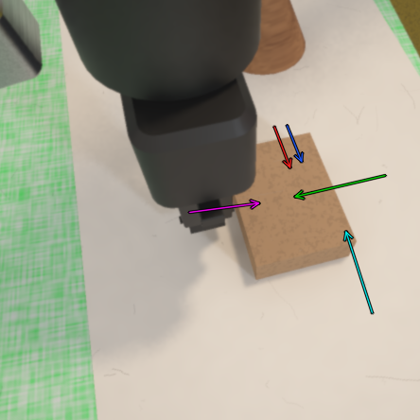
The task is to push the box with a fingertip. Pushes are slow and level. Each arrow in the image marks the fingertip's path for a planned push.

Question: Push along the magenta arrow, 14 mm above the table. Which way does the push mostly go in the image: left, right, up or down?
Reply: right

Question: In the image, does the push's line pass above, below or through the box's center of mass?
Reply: Through it

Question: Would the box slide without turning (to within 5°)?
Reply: Yes
